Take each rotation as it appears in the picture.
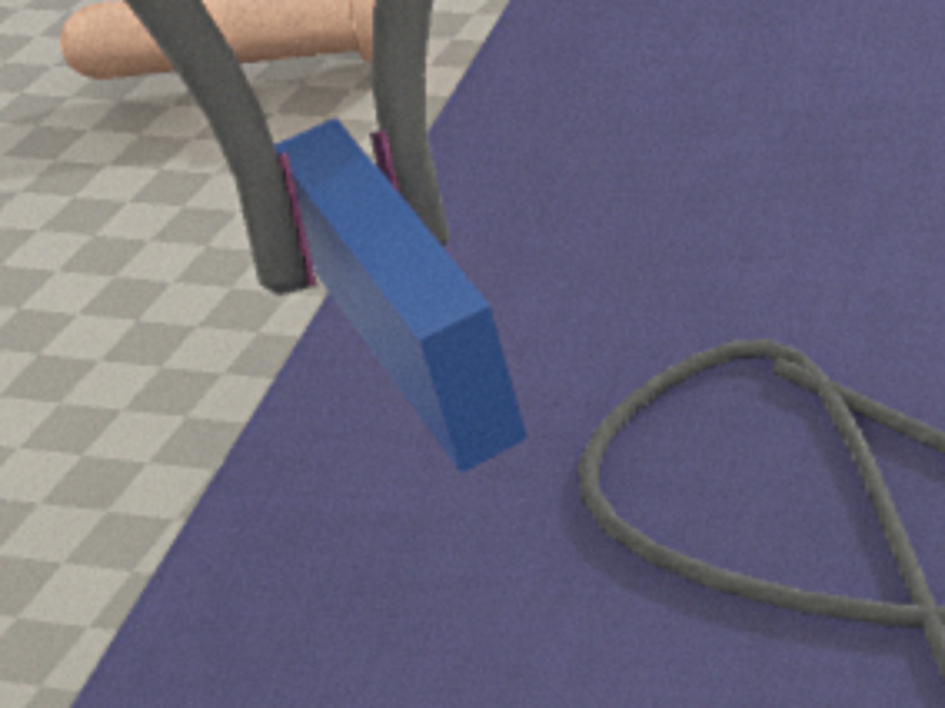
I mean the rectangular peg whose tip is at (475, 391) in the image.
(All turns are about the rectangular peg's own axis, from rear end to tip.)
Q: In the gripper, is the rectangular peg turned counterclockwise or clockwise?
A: counterclockwise
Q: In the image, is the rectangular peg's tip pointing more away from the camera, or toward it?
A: toward
